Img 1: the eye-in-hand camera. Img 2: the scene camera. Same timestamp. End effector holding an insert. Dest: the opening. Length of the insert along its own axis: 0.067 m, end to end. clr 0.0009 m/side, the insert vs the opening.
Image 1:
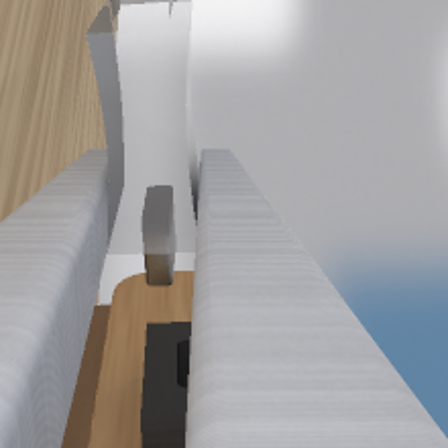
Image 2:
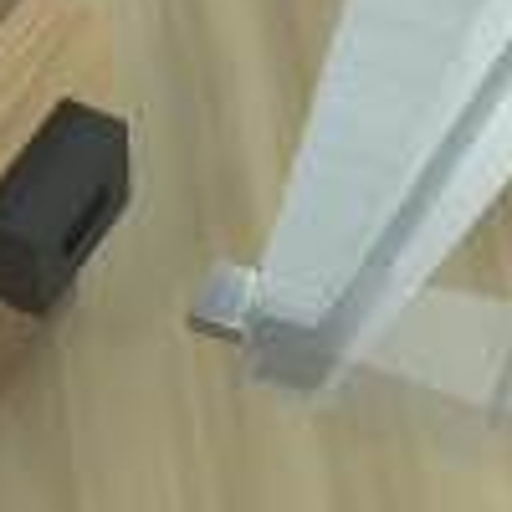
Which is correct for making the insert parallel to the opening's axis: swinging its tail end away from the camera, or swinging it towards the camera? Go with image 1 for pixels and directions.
away
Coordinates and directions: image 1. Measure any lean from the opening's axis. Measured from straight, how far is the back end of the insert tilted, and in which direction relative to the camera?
8°, toward the camera
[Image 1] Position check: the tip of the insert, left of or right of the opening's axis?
left
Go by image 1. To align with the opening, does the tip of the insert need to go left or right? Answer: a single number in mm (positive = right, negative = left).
6.0
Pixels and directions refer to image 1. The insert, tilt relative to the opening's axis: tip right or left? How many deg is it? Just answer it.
right, 2°
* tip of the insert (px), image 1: (161, 265)
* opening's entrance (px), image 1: (194, 362)
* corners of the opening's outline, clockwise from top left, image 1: (176, 340), (209, 339), (213, 386), (177, 387)
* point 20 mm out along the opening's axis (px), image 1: (192, 267)
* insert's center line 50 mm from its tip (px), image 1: (144, 20)
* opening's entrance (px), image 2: (85, 221)
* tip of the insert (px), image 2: (199, 292)
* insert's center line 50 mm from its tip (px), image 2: (496, 384)
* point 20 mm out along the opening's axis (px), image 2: (196, 267)
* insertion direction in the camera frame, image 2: [-0.91, -0.35, 0.20]
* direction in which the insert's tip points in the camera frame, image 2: [-0.96, -0.28, 0.07]
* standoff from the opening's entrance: 20.6 mm
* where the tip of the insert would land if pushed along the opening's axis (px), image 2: (86, 244)
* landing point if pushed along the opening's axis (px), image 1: (163, 363)
